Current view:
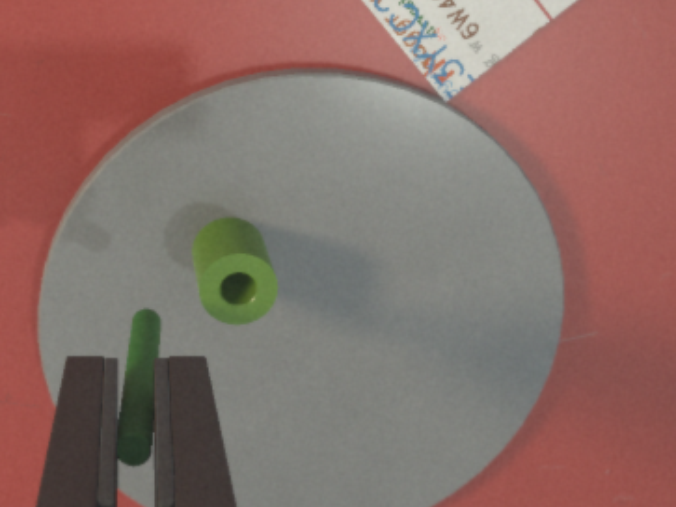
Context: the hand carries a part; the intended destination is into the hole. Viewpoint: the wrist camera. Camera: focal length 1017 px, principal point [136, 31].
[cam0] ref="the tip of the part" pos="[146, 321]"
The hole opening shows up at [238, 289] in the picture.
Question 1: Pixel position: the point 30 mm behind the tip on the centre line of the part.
[135, 426]

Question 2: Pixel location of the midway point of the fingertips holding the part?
[136, 401]

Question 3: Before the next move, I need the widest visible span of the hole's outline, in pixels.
36 px

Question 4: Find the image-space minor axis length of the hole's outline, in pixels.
32 px

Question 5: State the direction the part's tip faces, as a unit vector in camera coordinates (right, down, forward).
[0.06, -0.17, 0.98]

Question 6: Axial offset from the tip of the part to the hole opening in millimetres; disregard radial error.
6.3 mm

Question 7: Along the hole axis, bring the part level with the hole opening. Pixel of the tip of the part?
[145, 301]

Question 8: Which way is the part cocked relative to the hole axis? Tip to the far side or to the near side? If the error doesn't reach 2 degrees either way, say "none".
Far side

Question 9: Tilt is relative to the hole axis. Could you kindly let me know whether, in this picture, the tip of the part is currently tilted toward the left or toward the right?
The tip is tilted toward the right.

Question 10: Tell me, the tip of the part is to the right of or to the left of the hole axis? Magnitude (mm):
Left, 15.5 mm

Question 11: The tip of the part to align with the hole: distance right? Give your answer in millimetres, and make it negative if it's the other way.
+15.5
